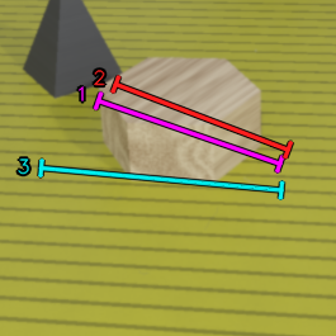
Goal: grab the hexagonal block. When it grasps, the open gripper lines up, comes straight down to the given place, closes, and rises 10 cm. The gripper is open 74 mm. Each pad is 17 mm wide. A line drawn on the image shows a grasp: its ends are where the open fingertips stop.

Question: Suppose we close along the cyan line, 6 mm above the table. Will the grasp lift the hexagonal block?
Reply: No
